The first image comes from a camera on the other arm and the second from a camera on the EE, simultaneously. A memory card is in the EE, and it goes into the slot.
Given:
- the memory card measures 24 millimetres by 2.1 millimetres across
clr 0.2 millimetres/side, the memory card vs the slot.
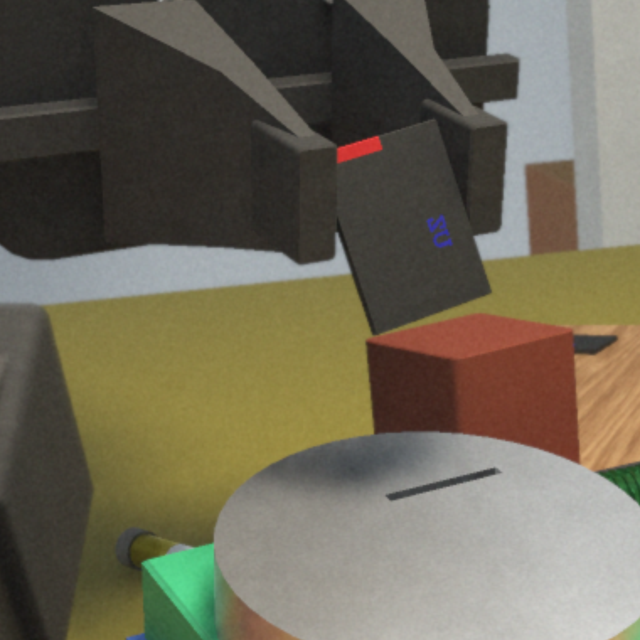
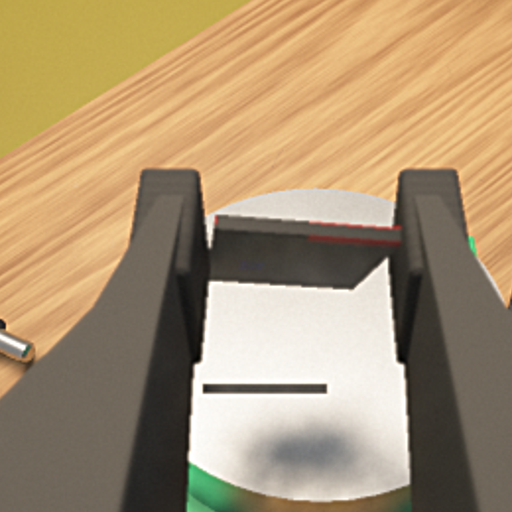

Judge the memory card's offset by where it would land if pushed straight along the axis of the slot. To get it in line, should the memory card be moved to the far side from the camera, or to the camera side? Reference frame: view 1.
To the far side from the camera, 0.6 mm.

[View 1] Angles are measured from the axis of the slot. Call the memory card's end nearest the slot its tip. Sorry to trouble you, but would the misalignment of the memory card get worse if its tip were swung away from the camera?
No

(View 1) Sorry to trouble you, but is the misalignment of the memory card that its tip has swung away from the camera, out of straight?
No

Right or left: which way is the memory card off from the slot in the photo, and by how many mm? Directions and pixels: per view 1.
Left, 3.9 mm

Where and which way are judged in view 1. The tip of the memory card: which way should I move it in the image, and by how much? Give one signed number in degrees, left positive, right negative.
22°

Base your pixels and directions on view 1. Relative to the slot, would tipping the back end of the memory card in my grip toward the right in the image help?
Yes
